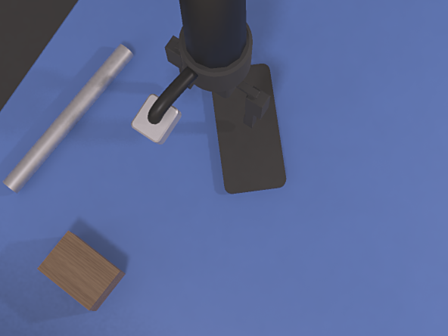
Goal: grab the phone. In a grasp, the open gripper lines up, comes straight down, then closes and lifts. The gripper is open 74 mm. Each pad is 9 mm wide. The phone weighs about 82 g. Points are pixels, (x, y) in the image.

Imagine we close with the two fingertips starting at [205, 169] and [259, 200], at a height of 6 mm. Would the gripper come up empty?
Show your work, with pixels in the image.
Way in: clear.
The fingers overlap it by 3 mm from their tips.
They meet a corner or a slope.
That's too steep for friction to hold.
Answer: Yes
